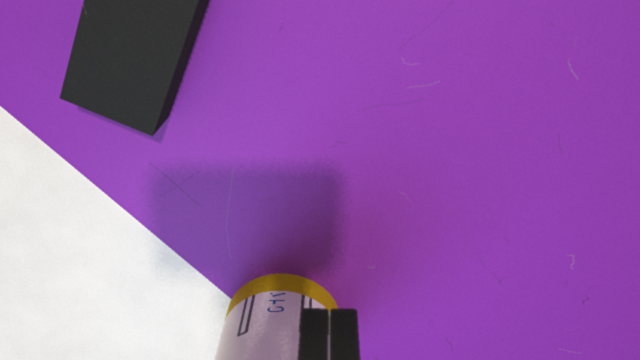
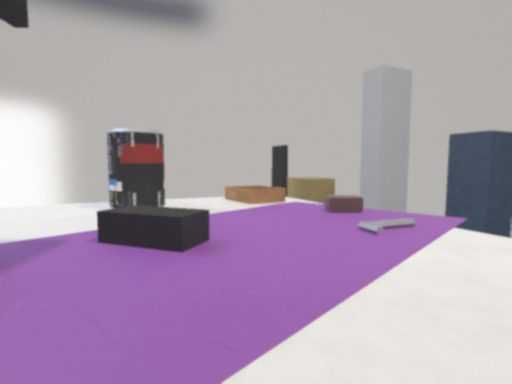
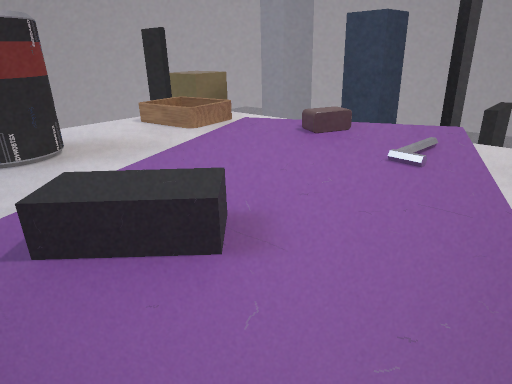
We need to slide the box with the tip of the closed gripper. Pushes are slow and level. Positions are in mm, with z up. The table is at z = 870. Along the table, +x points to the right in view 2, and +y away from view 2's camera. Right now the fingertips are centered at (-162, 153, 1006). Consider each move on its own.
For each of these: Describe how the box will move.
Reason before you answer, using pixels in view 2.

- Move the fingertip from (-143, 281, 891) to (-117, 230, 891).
Center of mass: (154, 225)
Path: (145, 208) to (154, 216)
The line of the push goes through the center of mass.
The fingertip meets that side 47° from head-on, so it slides along it, and the force ends up right of the center of mass.
That turns it counterclockwise.
Answer: It slides, and turns counterclockwise by about 25° (seen from above).

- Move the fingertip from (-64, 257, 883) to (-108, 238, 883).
Center of mass: (154, 225)
Path: (224, 220) to (169, 224)
The line of the push goes through the center of mass.
The fingertip meets that side 46° from head-on, so it slides along it, and the force ends up left of the center of mass.
That turns it clockwise.
Answer: It slides, and turns clockwise by about 15° (seen from above).

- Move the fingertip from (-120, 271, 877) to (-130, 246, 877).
Center of mass: (154, 225)
Path: (166, 224) to (147, 229)
Looking along the push, its line passes 15 mm right of the center of mass.
Pushing on the right turns it counterclockwise.
Answer: It slides, and turns counterclockwise by about 20° (seen from above).

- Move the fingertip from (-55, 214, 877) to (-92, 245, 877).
Center of mass: (154, 225)
Path: (230, 238) to (190, 229)
Looking along the push, its line passes 27 mm right of the center of mass.
Pushing on the right turns it counterclockwise.
Answer: It slides, and turns counterclockwise by about 25° (seen from above).

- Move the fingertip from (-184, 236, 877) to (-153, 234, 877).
Center of mass: (154, 225)
Path: (77, 232) to (114, 232)
The line of the push goes through the center of mass.
That leaves almost no lever to turn it.
Answer: It slides along with almost no turn.

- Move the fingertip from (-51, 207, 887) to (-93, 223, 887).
Center of mass: (154, 225)
Path: (234, 227) to (183, 223)
The line of the push goes through the center of mass.
That leaves almost no lever to turn it.
Answer: It slides along with almost no turn.

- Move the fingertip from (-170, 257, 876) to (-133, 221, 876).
Center of mass: (154, 225)
Path: (106, 227) to (130, 237)
Looking along the push, its line passes 19 mm right of the center of mass.
Pushing on the right turns it counterclockwise.
Answer: It slides, and turns counterclockwise by about 25° (seen from above).

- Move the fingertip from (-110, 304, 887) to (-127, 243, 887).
Center of mass: (154, 225)
Path: (184, 208) to (147, 218)
Looking along the push, its line passes 11 mm right of the center of mass.
Pushing on the right turns it counterclockwise.
Answer: It slides, and turns counterclockwise by about 20° (seen from above).
